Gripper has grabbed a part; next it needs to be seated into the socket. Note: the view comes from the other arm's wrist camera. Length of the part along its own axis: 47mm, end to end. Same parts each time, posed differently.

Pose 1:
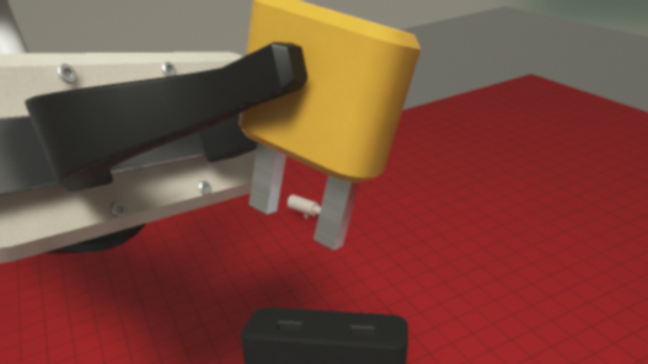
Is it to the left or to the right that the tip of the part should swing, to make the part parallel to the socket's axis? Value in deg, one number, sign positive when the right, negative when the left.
13
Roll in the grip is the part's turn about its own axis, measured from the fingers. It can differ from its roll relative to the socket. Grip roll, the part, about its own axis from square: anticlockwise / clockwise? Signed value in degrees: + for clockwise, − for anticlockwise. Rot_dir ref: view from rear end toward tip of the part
-3
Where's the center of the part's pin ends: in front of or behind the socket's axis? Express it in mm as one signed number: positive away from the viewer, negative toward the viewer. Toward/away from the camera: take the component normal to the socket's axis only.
-1.4
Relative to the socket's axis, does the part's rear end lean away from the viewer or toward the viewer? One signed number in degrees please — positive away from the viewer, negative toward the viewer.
-8

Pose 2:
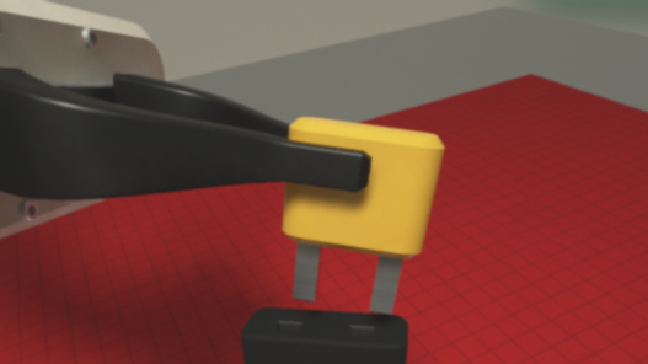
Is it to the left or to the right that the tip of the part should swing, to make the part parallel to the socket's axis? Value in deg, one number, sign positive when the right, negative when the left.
7
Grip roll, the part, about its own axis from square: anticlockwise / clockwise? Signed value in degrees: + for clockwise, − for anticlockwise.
0
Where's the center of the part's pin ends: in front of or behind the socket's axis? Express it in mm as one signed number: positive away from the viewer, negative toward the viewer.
-0.6
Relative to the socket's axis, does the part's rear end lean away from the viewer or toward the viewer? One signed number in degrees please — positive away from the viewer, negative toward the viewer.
-1
